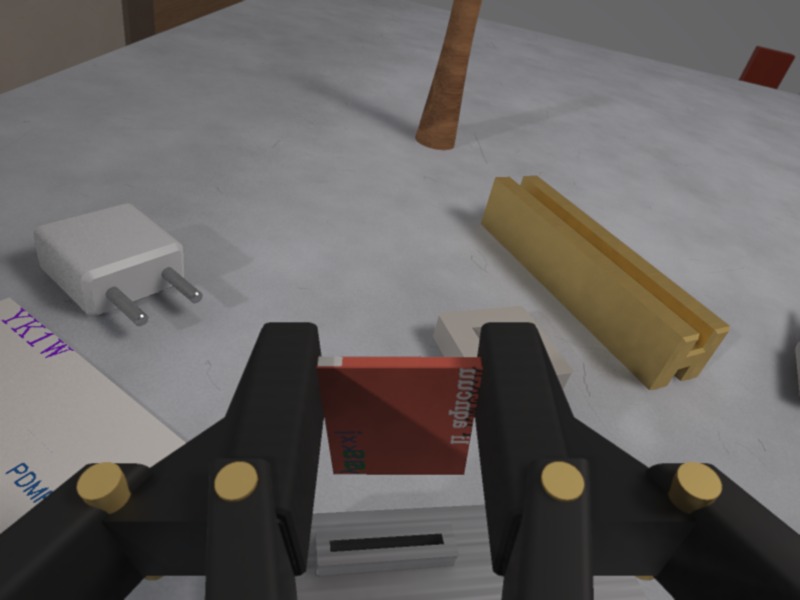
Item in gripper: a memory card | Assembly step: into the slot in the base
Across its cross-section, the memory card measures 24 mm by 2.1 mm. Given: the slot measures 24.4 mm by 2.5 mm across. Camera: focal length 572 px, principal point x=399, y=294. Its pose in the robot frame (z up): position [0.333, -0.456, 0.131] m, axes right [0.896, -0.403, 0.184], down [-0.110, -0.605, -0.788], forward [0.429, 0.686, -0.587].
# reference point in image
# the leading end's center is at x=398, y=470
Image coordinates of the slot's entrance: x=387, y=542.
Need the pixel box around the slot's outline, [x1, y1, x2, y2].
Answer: [329, 533, 444, 552]

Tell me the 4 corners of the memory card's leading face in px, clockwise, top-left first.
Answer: x=334, y=464, x=463, y=464, x=464, y=475, x=333, y=475

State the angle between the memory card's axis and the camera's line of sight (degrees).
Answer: 28°

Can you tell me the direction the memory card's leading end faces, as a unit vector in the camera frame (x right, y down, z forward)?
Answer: [0.00, 0.71, 0.71]

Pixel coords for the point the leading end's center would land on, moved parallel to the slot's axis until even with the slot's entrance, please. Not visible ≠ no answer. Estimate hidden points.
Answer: x=377, y=540

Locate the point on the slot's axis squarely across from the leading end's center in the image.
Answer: x=410, y=471

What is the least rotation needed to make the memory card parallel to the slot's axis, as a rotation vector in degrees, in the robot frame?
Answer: [-3, 13, 0]

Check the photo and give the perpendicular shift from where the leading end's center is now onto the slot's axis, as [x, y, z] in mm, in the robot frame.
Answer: [2.0, -1.0, 0.0]

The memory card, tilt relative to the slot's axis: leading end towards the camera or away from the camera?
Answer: Away

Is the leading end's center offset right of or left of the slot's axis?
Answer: Left

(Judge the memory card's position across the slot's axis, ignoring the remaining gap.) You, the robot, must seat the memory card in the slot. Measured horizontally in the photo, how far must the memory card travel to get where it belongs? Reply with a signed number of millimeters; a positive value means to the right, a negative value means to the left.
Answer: +2.2 mm

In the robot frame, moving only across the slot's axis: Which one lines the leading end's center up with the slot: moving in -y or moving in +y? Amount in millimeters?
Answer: -y, 1.0 mm

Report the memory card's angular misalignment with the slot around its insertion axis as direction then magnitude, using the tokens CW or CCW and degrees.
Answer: CW 9

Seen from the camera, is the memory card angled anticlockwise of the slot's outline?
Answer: No

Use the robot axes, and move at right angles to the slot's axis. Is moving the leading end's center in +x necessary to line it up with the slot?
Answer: Yes
